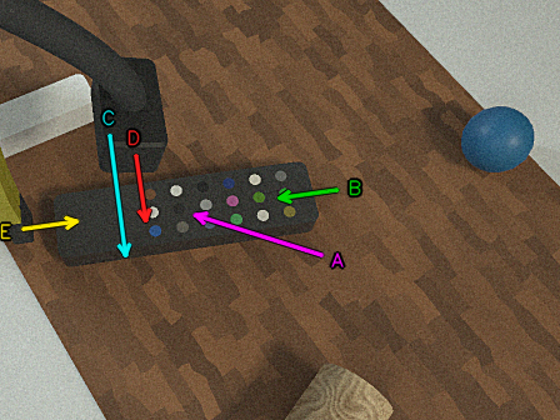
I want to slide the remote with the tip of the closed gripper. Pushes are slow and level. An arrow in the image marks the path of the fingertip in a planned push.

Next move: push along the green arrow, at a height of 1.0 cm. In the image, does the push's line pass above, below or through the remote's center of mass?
Through it

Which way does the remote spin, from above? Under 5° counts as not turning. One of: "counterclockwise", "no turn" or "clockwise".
no turn
